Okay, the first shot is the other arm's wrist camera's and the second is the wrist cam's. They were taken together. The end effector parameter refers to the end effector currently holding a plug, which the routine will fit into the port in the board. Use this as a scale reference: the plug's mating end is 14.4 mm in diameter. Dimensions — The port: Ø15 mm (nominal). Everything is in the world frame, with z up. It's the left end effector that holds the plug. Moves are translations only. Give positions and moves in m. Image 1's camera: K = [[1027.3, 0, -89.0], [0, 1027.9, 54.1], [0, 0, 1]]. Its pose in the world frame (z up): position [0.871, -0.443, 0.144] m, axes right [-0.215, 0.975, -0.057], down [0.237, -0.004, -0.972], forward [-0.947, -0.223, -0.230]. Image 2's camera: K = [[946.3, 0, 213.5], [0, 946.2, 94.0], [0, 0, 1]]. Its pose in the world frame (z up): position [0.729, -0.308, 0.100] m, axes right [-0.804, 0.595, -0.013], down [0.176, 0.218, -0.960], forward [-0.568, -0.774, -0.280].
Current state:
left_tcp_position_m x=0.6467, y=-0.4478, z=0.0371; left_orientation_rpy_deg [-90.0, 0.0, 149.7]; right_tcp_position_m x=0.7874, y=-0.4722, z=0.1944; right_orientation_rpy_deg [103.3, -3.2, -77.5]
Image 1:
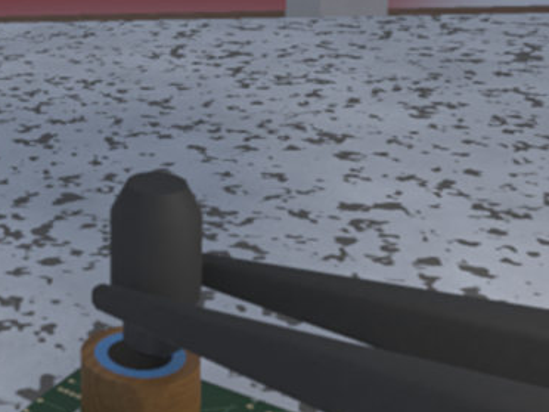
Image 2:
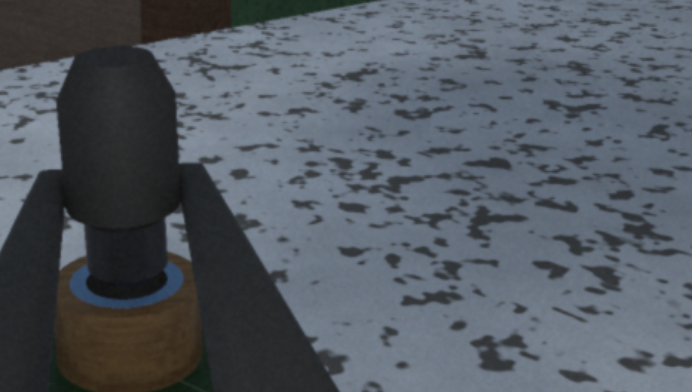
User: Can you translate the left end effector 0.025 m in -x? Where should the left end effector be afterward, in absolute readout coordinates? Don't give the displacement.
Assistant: x=0.6217, y=-0.4478, z=0.0371
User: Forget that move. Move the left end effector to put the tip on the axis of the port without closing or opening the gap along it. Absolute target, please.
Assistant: x=0.6452, y=-0.4511, z=0.0371
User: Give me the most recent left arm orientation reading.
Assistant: [-90.0, 0.0, 149.7]
